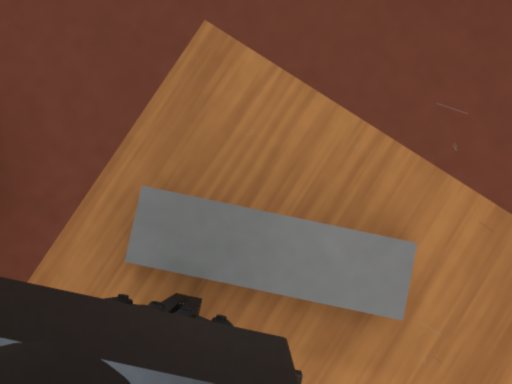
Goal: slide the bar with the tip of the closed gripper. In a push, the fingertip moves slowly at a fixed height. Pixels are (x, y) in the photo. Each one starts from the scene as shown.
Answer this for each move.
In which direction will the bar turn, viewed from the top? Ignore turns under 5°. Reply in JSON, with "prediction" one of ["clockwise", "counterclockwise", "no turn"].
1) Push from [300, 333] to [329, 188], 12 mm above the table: {"prediction": "counterclockwise"}
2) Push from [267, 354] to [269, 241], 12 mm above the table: {"prediction": "no turn"}
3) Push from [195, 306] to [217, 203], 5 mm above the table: {"prediction": "clockwise"}
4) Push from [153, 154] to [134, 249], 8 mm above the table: {"prediction": "counterclockwise"}
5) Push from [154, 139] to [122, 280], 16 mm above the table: {"prediction": "counterclockwise"}
